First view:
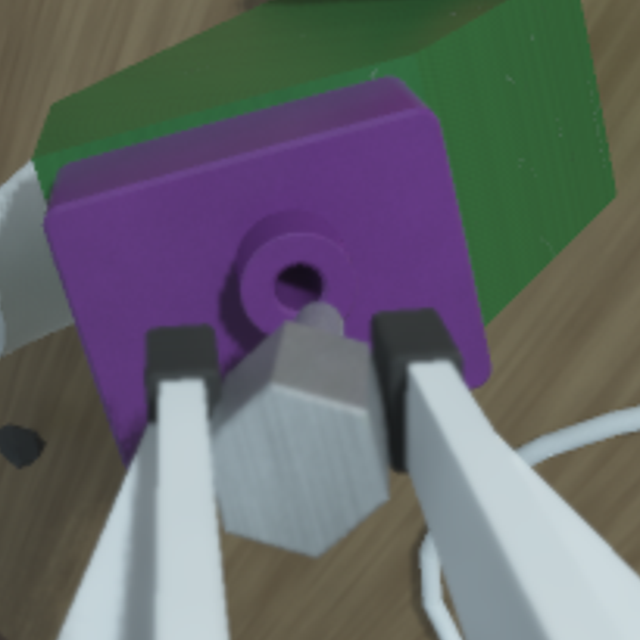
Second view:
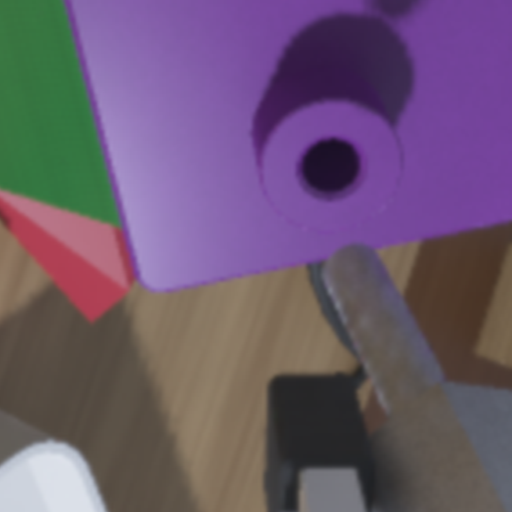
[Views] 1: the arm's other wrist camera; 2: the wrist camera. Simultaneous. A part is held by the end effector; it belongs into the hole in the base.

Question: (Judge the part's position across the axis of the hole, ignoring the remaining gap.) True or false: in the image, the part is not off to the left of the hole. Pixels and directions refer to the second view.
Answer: False

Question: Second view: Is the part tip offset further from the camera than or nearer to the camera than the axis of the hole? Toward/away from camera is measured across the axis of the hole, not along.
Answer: further

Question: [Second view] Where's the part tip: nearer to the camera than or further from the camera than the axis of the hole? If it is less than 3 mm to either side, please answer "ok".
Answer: ok

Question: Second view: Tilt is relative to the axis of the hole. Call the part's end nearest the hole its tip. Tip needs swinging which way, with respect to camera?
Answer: Away from the camera.

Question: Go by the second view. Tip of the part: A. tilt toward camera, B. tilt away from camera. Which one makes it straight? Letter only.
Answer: B

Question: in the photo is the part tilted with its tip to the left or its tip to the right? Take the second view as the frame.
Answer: left

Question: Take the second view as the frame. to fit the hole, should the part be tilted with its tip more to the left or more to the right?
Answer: right
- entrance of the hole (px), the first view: [299, 289]
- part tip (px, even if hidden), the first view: [319, 324]
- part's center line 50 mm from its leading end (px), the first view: [299, 447]
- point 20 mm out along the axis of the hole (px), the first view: [313, 335]
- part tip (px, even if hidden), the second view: [349, 264]
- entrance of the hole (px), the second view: [332, 168]
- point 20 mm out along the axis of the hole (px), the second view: [354, 237]
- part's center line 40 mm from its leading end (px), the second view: [467, 499]
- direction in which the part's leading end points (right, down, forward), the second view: [-0.16, -0.49, 0.86]
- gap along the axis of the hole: 21.8 mm
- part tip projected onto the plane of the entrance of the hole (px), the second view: [326, 185]
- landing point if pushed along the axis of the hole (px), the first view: [302, 274]

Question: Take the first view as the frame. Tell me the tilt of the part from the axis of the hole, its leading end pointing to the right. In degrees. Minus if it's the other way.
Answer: 7
